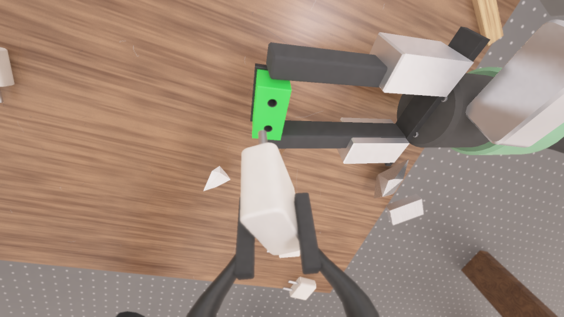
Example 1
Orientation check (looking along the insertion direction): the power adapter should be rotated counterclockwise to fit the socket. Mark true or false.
False
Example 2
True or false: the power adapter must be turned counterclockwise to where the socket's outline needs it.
False
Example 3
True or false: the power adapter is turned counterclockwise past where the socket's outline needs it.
True
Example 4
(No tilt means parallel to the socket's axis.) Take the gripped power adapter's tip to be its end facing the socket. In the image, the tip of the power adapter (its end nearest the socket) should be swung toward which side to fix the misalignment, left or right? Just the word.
right
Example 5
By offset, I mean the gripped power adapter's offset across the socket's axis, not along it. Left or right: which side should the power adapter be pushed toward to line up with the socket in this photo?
right
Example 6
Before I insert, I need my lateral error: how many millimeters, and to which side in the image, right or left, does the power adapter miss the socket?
1.8 mm, left
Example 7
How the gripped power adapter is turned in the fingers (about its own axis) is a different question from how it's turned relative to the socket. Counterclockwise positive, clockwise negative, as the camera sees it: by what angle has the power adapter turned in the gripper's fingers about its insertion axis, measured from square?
15°
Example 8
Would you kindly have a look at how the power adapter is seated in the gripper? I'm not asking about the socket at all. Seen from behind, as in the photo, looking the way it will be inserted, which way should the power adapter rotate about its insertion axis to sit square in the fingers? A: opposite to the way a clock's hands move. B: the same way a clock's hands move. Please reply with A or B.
B
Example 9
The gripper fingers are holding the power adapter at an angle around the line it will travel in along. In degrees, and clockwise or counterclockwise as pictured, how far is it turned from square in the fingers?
15 degrees, counterclockwise
